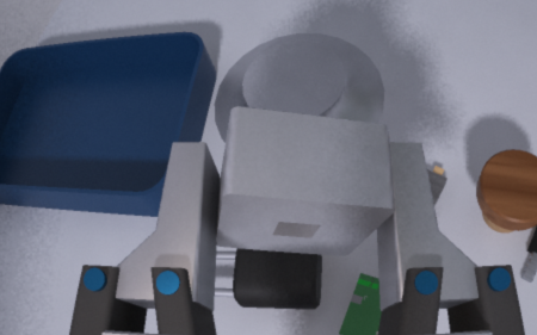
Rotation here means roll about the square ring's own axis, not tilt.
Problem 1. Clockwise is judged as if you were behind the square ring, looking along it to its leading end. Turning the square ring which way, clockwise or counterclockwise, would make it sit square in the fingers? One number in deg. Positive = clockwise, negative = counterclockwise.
-12

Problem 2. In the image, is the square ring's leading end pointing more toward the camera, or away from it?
Away

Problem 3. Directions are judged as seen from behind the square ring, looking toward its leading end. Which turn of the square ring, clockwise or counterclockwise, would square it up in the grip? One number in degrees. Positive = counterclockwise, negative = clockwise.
12
